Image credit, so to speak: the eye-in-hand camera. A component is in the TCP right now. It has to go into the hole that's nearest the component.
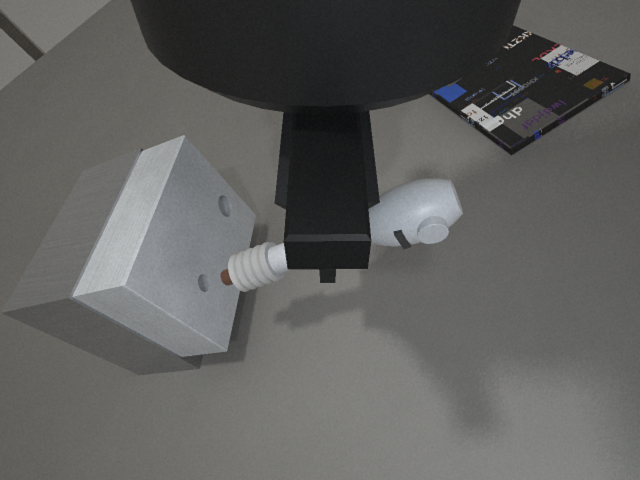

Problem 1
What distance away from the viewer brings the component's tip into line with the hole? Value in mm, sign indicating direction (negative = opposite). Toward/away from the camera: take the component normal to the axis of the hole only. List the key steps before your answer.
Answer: Tip at (225, 277), hole at (204, 282)
Gap along the axis ≈ 11.2 mm
Pushed straight in, it lands at (197, 283)
Its miss has a component of 6.4 px toward the viewer
Scale that way ≈ 2.04 px/mm
Offset = 6.4 / 2.04 = 3.1 mm
Final answer: 3.1
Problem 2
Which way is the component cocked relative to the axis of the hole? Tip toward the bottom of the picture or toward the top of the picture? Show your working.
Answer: Tip at (225, 277)
50 mm back along its center line: (372, 226)
If it were straight, that would be at (378, 246)
The difference has a component of 21.0 px toward the top of the picture
At about 3.77 px/mm, that's 21.0 / 3.77 = 5.6 mm
Its tail end leans asin(5.6 / 50) = 6° that way, so its tip points toward the bottom of the picture
Final answer: down
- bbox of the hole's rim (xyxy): [197, 274, 209, 291]
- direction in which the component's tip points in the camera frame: [-0.87, 0.31, 0.39]
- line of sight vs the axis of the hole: 51°
